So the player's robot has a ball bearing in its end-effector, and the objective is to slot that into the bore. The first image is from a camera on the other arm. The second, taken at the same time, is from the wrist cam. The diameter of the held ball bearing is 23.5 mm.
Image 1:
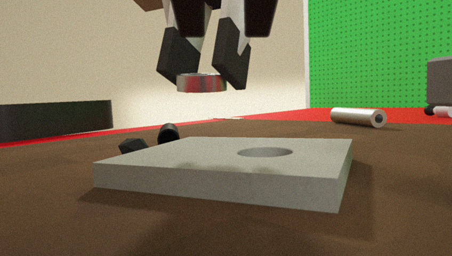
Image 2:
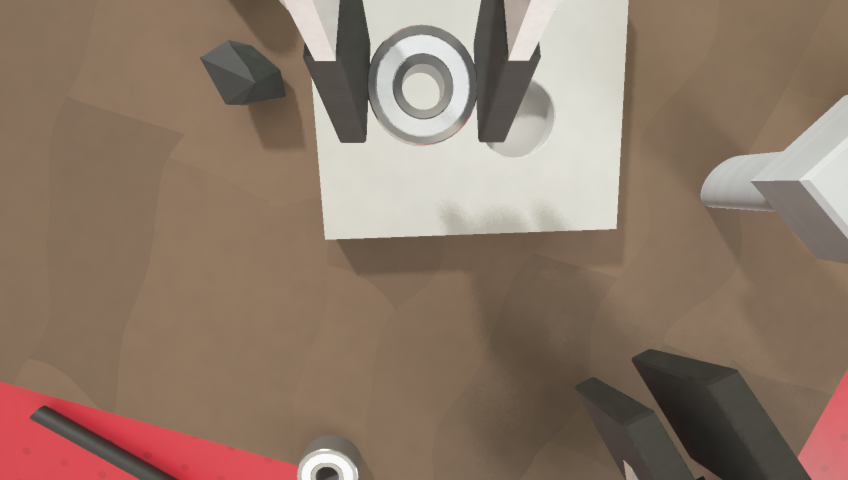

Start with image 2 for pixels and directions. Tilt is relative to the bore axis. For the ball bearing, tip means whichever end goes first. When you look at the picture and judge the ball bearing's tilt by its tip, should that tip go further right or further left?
The tip should go further right.

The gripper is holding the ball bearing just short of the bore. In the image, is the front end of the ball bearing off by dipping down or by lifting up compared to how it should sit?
up

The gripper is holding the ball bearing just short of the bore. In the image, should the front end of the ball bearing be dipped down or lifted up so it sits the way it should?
down

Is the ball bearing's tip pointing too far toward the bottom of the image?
No

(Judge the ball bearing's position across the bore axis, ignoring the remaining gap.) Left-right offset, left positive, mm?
30 mm

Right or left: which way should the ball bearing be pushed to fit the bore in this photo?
It should be pushed to the right.

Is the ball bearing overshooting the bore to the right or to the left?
left
